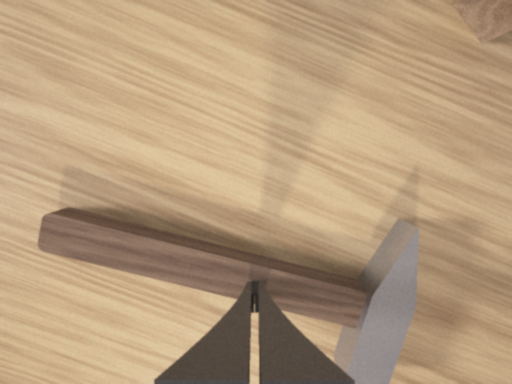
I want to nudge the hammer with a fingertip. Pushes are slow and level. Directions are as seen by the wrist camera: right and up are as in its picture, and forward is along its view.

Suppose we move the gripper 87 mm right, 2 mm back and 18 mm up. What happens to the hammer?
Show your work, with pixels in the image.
The push goes from (254, 289) to (422, 256).
In the image, it goes mostly right.
The center of mass is at (358, 310). Projected to the push's height, it's at (362, 317).
The push's line passes above the center of mass.
Pushing right, above the center of mass, turns it clockwise.
Answer: It slides, and turns clockwise by about 20° (seen from above).

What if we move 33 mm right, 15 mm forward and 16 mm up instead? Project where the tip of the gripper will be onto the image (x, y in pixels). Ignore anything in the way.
(311, 253)

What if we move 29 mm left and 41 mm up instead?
(199, 211)

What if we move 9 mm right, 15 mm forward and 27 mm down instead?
(271, 327)
